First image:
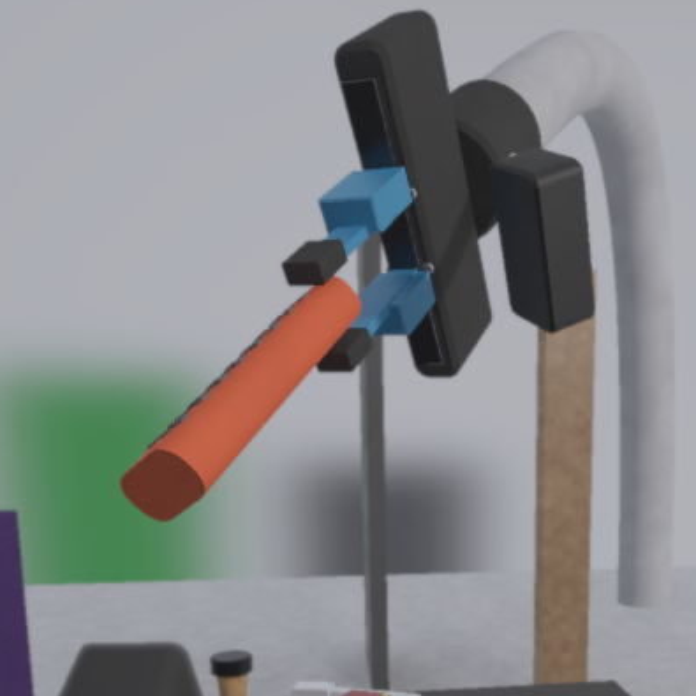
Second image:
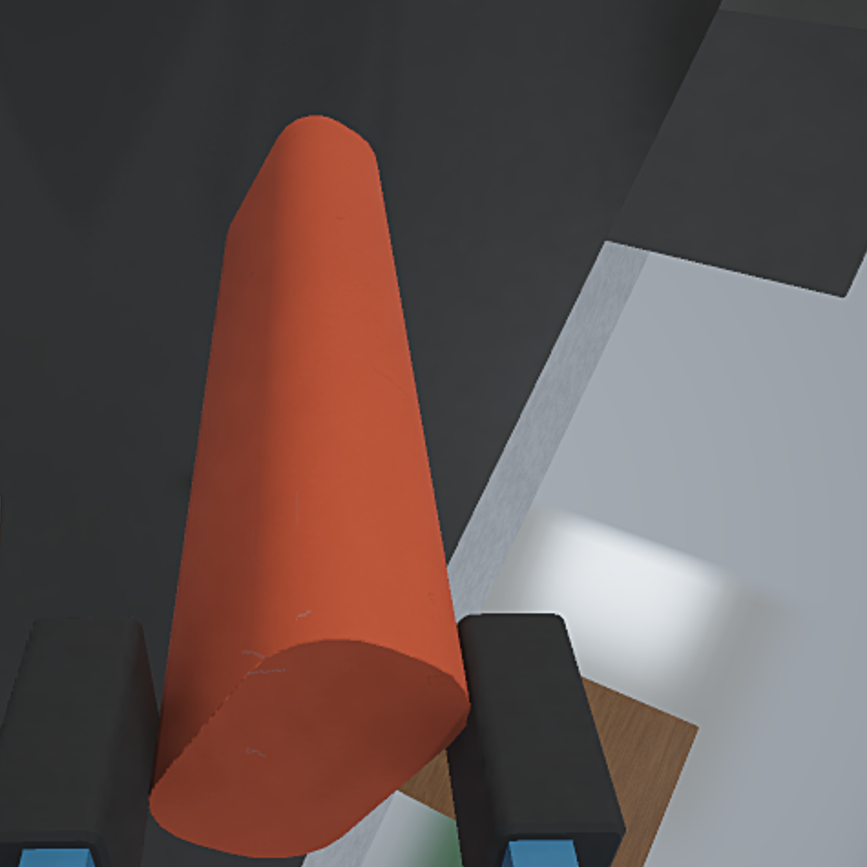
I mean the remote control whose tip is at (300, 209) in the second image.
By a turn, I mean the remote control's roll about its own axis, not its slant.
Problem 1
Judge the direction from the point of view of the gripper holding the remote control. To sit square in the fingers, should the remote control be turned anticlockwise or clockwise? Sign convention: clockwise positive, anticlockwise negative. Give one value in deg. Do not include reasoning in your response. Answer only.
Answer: -30
